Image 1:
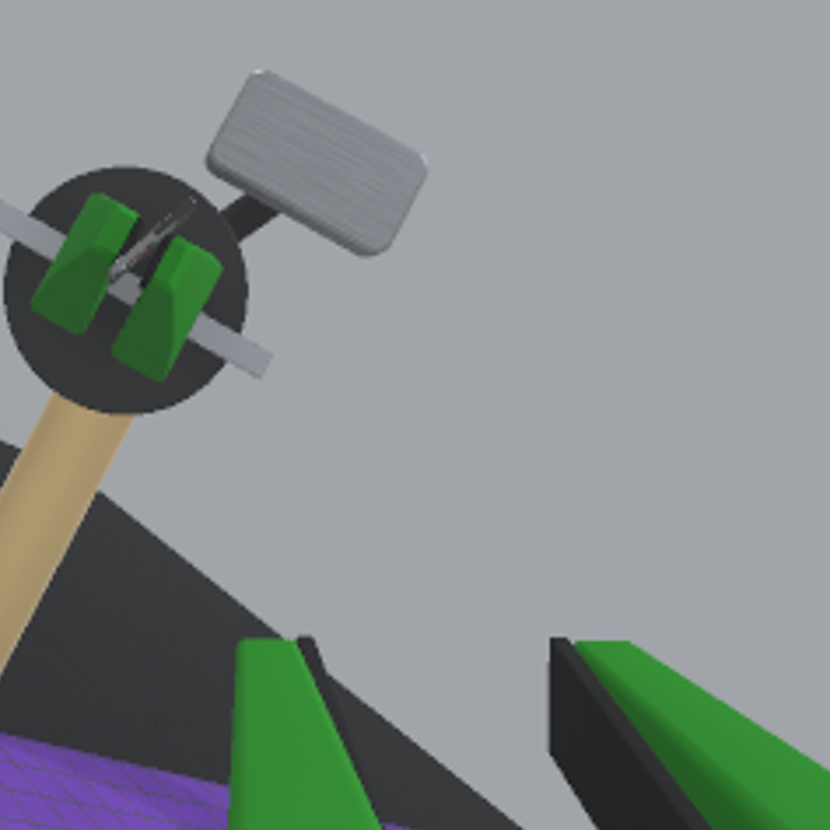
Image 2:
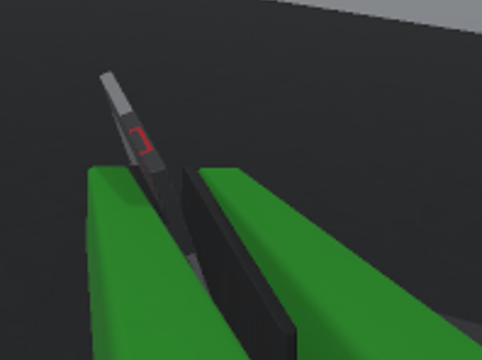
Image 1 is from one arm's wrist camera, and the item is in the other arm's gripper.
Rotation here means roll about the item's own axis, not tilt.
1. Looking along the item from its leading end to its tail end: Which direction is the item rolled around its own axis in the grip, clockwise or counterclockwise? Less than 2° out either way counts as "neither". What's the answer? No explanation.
clockwise
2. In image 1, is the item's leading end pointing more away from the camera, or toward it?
toward
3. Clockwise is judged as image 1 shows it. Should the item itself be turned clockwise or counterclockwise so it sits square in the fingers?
counterclockwise
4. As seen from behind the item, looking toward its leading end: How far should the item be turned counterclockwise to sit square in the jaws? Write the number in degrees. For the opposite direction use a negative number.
-20
